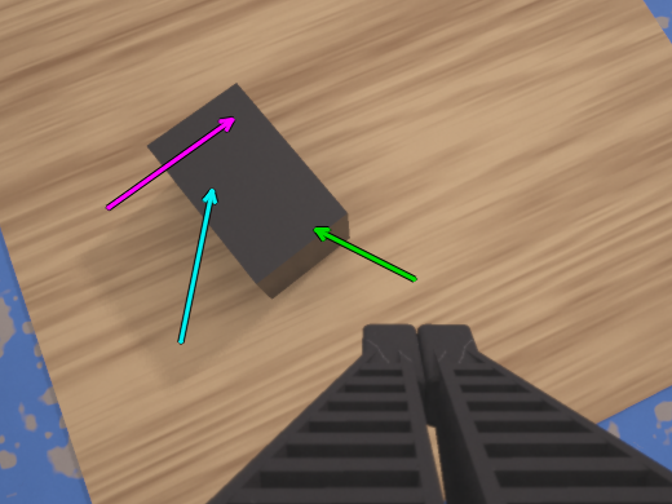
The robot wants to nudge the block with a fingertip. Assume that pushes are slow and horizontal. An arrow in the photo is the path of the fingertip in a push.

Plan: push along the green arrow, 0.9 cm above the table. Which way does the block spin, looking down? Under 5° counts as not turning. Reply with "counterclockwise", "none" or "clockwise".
none
